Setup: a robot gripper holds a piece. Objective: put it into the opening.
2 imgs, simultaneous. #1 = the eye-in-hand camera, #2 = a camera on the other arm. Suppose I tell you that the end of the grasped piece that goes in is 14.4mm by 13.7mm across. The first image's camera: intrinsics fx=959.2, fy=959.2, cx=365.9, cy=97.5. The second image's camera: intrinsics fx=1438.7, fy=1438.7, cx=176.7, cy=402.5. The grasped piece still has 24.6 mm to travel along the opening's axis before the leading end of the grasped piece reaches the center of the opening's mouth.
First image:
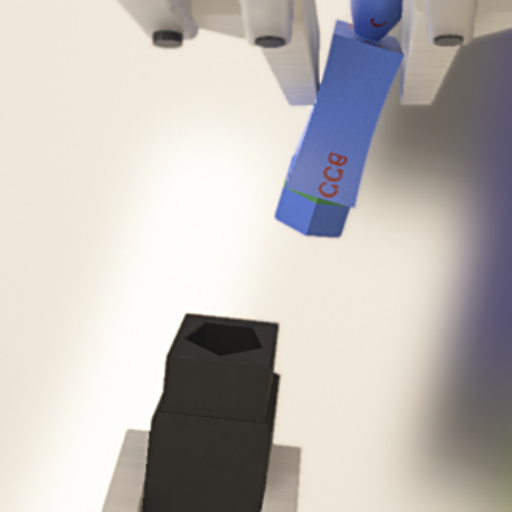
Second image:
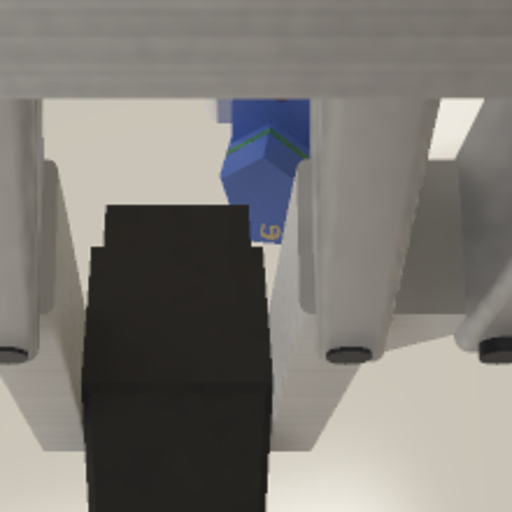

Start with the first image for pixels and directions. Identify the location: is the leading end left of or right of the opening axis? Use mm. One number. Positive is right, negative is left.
14.1

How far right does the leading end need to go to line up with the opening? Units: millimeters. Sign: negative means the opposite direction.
-14.1

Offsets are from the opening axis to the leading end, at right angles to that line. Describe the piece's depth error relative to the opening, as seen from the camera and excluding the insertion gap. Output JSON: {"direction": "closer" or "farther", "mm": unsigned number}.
{"direction": "farther", "mm": 3.1}

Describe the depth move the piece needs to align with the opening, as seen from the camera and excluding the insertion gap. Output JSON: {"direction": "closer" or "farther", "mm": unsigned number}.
{"direction": "closer", "mm": 3.1}

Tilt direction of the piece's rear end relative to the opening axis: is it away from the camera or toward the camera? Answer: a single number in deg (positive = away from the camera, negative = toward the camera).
0

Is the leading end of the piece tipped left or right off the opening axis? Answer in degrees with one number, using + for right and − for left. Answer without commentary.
-10

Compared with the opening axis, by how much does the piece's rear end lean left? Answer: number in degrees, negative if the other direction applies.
-10
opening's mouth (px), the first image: [225, 337]
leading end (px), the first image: [307, 225]
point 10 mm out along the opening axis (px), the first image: [230, 291]
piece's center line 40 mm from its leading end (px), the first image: [365, 41]
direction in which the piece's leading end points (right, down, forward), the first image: [-0.30, 0.94, 0.15]
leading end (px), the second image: [261, 194]
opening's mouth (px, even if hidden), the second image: [177, 263]
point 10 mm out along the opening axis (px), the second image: [177, 226]
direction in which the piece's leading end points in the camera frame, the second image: [-0.18, 0.64, -0.75]
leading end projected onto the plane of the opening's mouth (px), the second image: [268, 284]
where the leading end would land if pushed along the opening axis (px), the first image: [294, 337]
